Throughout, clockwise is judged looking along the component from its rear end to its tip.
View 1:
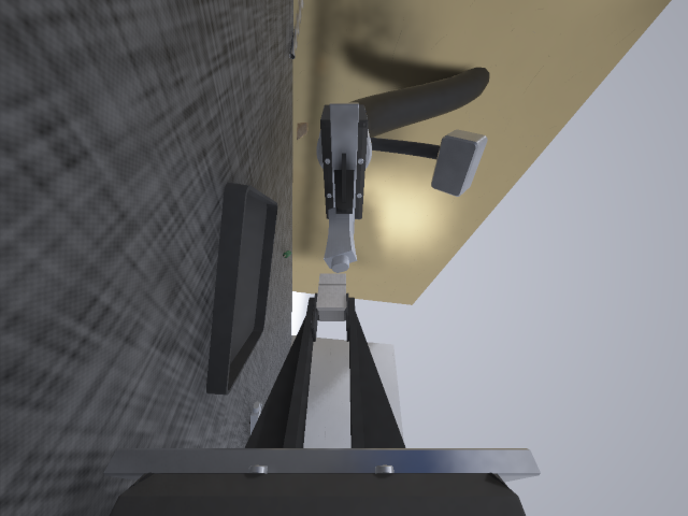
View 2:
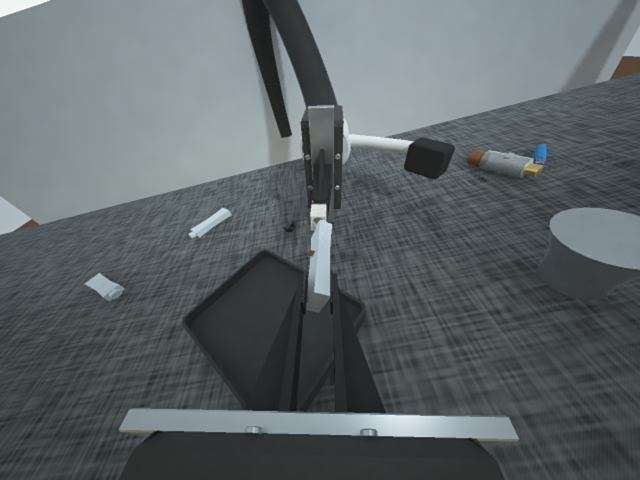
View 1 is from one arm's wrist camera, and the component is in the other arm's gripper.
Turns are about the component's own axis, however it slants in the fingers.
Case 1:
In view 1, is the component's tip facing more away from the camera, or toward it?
toward
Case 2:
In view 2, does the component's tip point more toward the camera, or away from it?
away
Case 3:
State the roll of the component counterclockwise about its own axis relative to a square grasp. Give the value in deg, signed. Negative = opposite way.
-22.4
